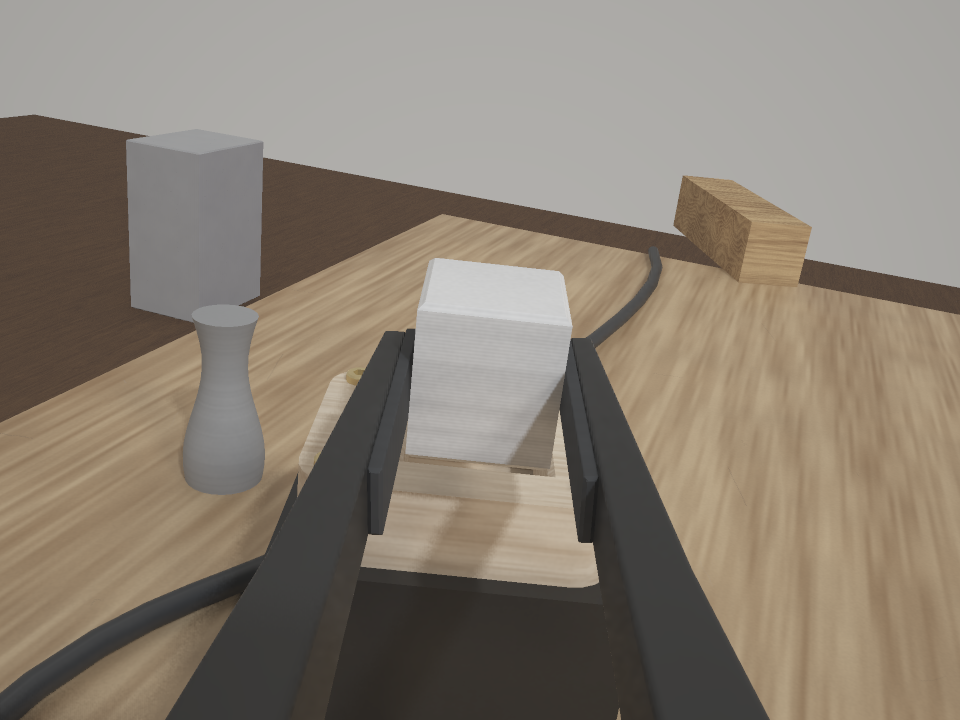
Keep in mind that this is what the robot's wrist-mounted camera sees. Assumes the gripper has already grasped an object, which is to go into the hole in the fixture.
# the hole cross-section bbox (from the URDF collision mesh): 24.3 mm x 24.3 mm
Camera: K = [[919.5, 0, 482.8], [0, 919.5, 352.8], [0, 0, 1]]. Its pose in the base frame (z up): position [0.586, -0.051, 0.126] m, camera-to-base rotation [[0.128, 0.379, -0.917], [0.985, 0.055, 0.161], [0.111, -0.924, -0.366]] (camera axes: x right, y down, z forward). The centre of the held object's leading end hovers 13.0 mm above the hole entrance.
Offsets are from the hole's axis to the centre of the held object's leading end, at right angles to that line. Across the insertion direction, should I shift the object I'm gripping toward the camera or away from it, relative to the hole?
I should shift it away from the camera.
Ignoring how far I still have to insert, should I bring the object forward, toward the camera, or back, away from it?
I should bring it back.
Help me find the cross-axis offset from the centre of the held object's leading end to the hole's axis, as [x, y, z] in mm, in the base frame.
[-25.3, 4.3, 0.0]
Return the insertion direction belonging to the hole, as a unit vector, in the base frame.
[0.00, 0.00, -1.00]
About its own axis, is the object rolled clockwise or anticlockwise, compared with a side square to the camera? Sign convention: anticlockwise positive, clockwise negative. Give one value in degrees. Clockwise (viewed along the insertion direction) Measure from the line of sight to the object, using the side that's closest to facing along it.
2
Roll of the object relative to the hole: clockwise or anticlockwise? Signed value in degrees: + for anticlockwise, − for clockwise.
0
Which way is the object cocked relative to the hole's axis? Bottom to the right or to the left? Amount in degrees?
0°
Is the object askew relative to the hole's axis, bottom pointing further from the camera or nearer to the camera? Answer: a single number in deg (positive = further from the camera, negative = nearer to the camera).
2
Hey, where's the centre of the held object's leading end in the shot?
[479, 431]
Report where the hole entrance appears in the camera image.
[477, 433]
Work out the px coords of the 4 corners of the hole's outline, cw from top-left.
[414, 397], [541, 411], [549, 473], [402, 458]
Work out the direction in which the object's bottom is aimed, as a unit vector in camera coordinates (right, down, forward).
[-0.11, 0.91, 0.41]
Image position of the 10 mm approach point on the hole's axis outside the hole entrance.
[483, 381]
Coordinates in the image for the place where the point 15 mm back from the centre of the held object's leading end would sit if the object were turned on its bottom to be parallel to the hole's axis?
[490, 336]
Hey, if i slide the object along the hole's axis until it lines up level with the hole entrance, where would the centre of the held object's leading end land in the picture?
[469, 508]
